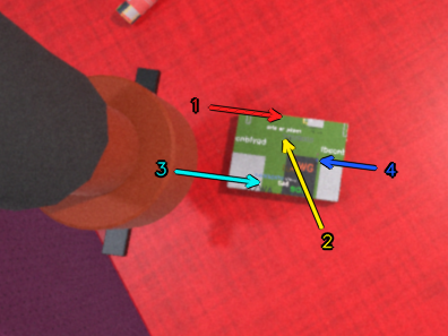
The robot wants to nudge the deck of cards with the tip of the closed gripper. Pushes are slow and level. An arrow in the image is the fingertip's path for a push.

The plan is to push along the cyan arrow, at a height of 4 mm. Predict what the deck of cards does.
It slides, and turns counterclockwise by about 10° (seen from above).
